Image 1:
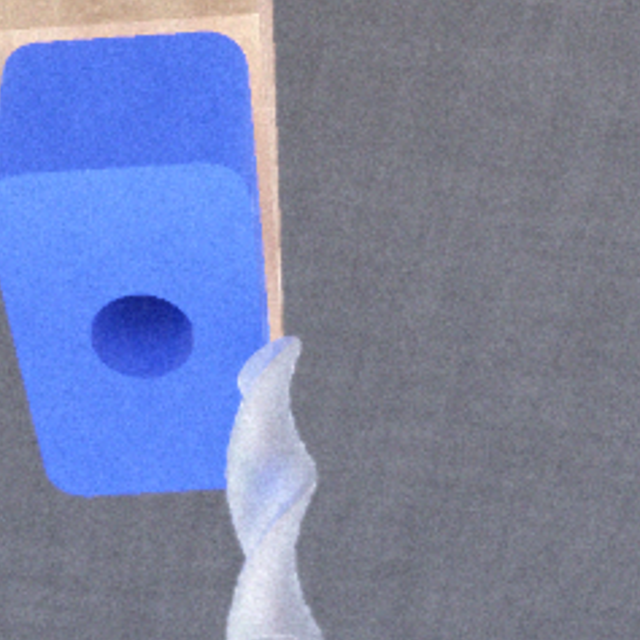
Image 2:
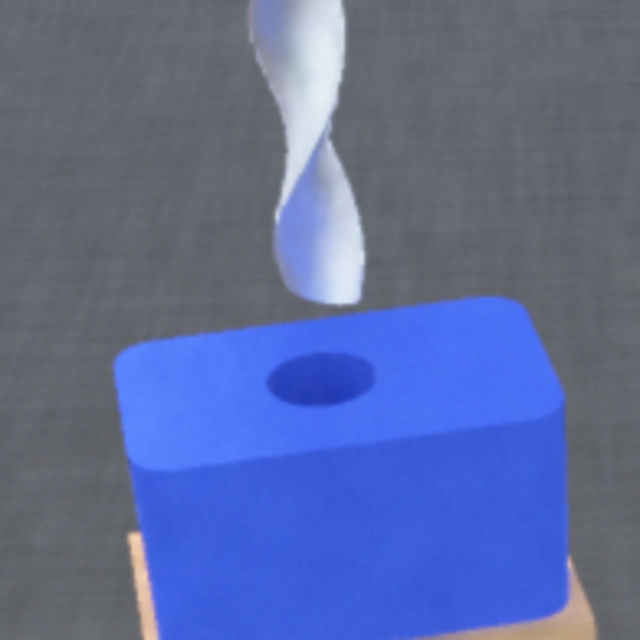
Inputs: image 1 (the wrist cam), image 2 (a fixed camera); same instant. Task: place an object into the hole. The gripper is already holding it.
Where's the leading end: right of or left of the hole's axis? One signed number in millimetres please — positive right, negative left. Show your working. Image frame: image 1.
Leading end at [269, 363], hole at [142, 337]
Gap along the axis ≈ 3.0 mm
Pushed straight in, it lands at [268, 346]
Its miss has a component of 126.3 px right
Scale that way ≈ 8.74 px/mm
Offset = 126.3 / 8.74 = 14.5 mm
Answer: 14.5
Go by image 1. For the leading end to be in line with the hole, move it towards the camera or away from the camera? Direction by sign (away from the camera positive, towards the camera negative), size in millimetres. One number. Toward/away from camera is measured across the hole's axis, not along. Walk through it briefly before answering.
Image 1: leading end at [269, 363], hole at [142, 337]
Image 2: leading end at [322, 291], hole at [322, 378]
Let g be the gap along the axis, d the offset away from image 1's camera, and s the offset to the right in image 1
s ≈ 14.4 mm
In image 1 it looks 1.8 mm out along the axis: 0.63 g + 0.78 d - 0.05 s = 1.8
In image 2 it looks 9.5 mm out along the axis: 0.88 g - 0.01 d + 0.48 s = 9.5
Solving: g = 3.0 mm, d = 0.8 mm
Answer: -0.8
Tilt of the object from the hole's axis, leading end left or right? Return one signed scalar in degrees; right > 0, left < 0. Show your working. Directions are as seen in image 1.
Leading end at [269, 363]
30 mm back along its center line: [273, 555]
If it were straight, that would be at [273, 555]
The difference has a component of 0.0 px right
At about 9.71 px/mm, that's 0.0 / 9.71 = 0.0 mm
Its rear end leans asin(0.0 / 30) = 0° that way
Answer: 0
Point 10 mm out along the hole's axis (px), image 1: [139, 396]
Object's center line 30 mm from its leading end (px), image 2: [296, 25]
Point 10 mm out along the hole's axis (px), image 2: [313, 293]
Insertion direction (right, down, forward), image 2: [0.05, 0.76, 0.64]
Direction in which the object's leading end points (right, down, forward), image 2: [0.05, 0.76, 0.64]
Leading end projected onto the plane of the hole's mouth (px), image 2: [325, 315]
